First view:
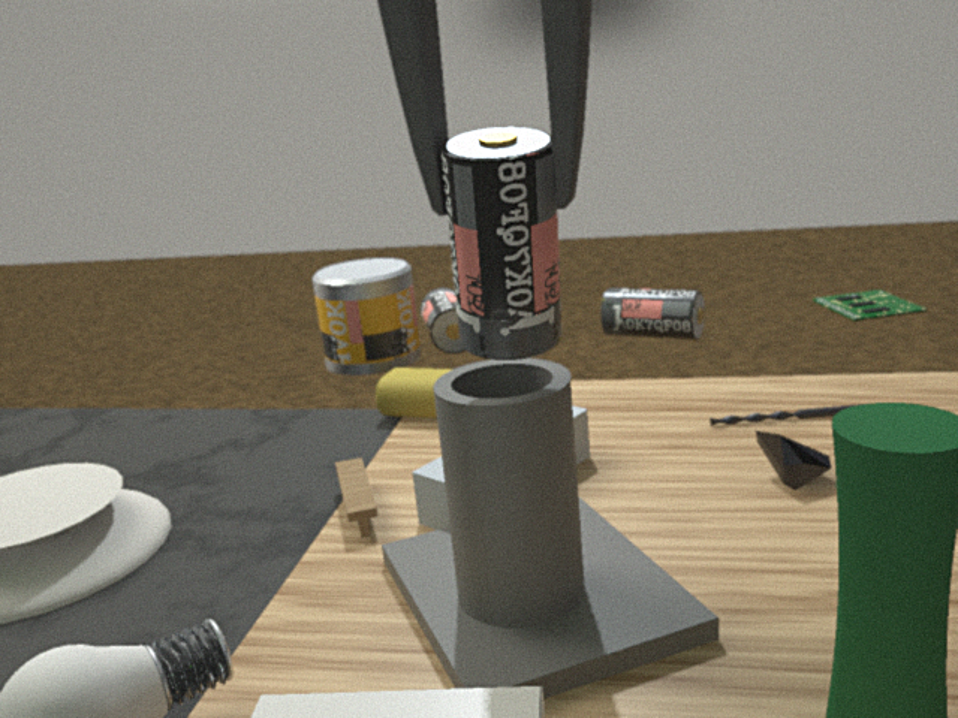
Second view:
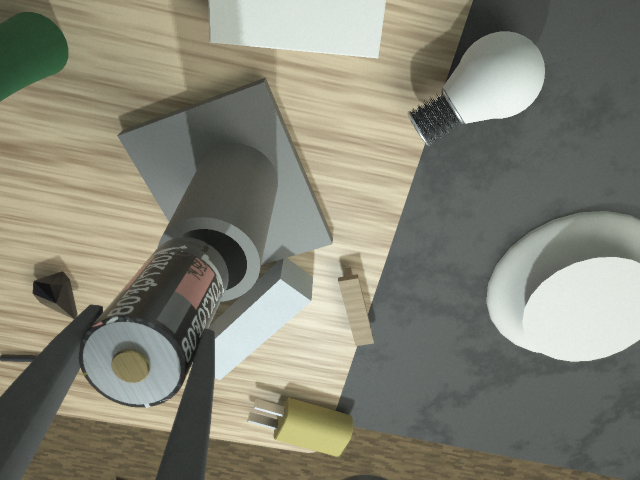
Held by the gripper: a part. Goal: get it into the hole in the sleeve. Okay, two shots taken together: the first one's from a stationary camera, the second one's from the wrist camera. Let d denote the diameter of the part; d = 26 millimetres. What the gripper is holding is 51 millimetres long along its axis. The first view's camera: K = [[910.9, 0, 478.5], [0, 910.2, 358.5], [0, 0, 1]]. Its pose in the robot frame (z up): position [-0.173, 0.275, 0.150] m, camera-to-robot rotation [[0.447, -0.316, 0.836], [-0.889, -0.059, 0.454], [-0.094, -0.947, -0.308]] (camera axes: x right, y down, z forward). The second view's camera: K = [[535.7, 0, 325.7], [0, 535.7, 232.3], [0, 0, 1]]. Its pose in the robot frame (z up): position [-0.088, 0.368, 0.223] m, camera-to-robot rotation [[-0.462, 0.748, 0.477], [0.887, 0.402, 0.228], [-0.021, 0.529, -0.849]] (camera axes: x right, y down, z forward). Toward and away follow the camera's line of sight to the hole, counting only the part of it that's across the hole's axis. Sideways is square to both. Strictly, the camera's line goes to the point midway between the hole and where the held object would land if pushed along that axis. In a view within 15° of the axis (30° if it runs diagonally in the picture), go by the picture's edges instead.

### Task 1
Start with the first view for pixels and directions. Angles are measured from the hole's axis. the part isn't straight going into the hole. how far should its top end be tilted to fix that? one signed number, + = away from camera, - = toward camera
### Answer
+11°
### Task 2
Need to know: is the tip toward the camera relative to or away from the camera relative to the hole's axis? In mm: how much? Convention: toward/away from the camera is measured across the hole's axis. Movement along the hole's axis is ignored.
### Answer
Toward, 4.1 mm
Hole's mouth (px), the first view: [501, 380]
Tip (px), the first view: [510, 336]
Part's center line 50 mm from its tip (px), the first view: [498, 142]
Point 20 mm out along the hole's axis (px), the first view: [495, 306]
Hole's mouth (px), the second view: [208, 261]
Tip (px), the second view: [189, 273]
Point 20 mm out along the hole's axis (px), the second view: [195, 297]
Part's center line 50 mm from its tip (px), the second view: [131, 364]
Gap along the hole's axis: 12.8 mm
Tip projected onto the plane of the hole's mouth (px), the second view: [198, 251]
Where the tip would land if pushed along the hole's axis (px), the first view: [514, 384]
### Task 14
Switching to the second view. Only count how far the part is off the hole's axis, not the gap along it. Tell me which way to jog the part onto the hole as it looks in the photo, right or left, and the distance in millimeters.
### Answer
Right, 4.6 millimeters
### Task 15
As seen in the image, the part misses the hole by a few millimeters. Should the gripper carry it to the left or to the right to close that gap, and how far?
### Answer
To the right, 4.6 mm
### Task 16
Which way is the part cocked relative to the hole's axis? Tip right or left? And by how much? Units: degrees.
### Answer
Right, 5 degrees
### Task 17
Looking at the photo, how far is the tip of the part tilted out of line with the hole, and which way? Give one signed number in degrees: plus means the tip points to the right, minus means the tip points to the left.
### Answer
5°
